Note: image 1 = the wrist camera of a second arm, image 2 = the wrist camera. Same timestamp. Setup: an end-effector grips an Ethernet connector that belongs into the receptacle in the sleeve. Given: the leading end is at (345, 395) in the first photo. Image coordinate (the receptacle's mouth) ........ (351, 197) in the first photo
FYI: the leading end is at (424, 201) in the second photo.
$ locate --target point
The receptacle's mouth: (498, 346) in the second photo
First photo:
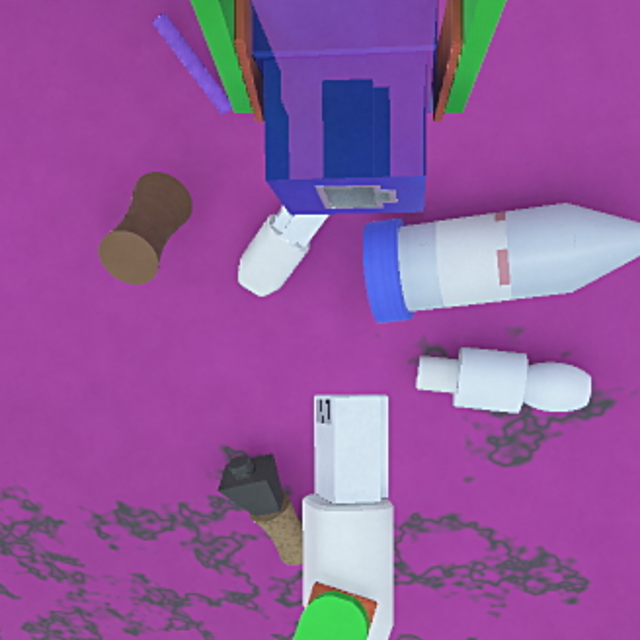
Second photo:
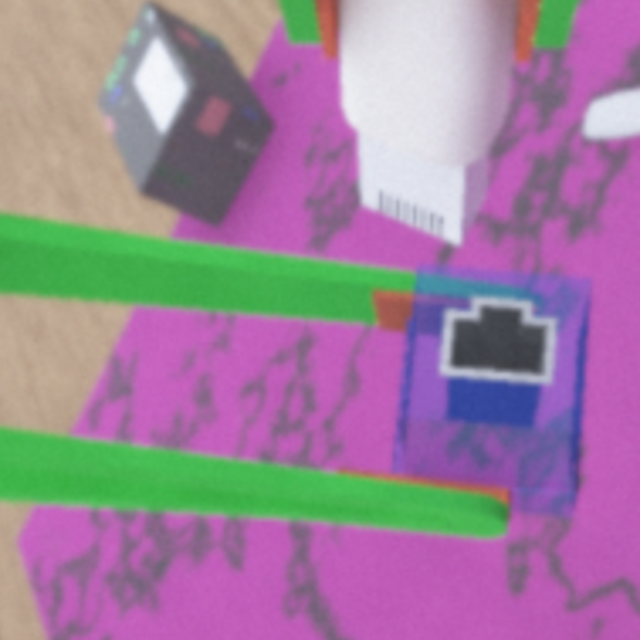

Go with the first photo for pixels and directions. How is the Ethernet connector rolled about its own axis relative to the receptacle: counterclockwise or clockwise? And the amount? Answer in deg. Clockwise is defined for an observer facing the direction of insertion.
clockwise, 21°

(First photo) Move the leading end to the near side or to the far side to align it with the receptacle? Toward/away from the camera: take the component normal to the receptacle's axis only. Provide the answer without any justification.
far side

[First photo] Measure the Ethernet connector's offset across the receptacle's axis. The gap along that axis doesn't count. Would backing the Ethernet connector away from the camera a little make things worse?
No

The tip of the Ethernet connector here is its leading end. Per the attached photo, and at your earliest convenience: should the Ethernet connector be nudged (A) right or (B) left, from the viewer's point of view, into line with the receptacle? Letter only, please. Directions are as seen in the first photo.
A
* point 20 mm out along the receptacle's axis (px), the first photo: (352, 330)
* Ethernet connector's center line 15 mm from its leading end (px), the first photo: (346, 498)
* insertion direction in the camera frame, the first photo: [-0.01, -1.00, -0.09]
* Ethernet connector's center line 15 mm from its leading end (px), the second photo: (425, 108)
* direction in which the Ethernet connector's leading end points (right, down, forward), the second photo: [-0.01, 0.28, 0.96]
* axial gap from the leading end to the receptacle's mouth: 29.9 mm
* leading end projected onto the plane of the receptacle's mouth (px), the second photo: (421, 341)
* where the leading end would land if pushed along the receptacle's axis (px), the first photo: (344, 180)
